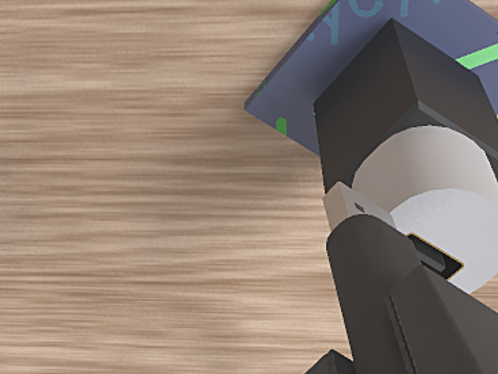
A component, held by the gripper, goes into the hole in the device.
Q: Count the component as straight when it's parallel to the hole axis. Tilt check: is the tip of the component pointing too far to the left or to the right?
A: left
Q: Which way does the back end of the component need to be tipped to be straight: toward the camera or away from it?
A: The back end needs to be tipped away from the camera.
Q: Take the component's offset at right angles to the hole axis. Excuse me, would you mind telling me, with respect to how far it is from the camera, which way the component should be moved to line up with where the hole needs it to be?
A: Farther from the camera
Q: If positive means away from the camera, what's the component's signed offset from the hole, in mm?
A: -18.5 mm
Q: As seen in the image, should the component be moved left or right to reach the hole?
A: Right
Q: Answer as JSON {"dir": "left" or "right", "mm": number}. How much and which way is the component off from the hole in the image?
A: {"dir": "left", "mm": 10.0}
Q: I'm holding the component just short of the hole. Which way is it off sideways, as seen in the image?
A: Left.
